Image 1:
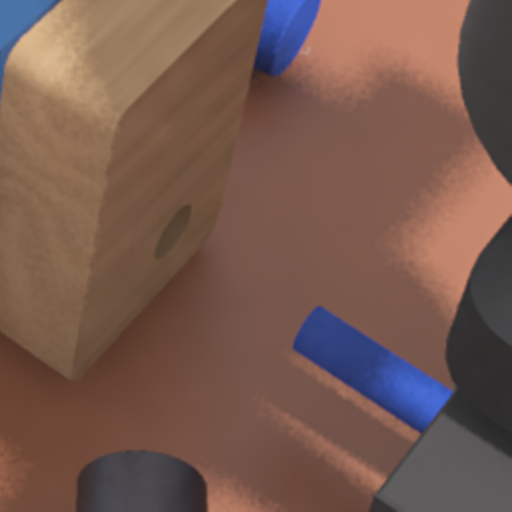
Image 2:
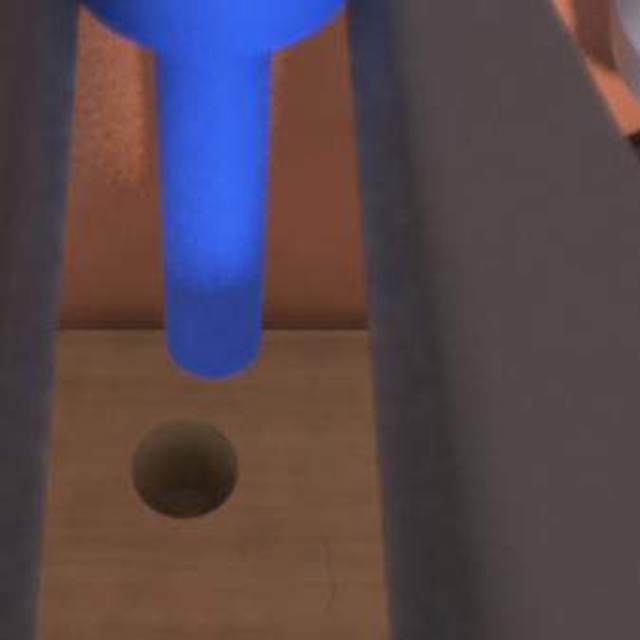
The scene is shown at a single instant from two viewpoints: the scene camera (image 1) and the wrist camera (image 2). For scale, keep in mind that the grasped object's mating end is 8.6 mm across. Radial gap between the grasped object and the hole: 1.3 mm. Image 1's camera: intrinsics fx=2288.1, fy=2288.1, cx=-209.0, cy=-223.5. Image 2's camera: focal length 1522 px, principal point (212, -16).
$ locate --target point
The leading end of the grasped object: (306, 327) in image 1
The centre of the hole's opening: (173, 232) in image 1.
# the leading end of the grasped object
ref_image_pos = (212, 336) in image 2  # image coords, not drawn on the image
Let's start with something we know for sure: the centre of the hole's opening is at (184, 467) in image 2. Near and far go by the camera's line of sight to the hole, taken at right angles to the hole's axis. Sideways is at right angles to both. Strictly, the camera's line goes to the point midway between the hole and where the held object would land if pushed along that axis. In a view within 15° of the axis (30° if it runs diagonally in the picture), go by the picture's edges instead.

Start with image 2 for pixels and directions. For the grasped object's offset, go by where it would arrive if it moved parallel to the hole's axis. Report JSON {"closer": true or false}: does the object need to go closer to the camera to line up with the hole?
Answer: {"closer": false}
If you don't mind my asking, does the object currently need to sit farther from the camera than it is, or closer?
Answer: farther
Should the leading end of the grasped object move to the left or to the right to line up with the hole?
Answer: left
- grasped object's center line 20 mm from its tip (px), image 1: (412, 396)
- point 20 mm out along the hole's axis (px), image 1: (270, 295)
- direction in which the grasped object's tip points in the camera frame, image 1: [-0.75, -0.45, 0.49]
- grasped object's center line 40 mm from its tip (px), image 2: (212, 33)
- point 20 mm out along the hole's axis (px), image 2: (182, 366)
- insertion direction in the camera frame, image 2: [0.00, 0.71, 0.70]
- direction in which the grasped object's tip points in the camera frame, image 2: [0.00, 0.71, 0.70]
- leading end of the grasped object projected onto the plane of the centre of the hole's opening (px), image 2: (212, 486)
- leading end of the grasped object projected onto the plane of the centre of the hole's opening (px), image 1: (165, 235)
